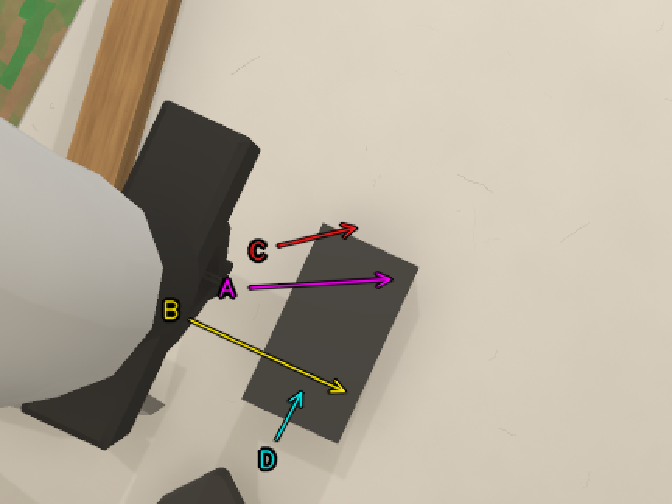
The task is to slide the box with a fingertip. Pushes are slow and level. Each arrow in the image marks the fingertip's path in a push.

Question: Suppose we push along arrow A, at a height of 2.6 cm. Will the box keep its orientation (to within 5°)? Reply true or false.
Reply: false
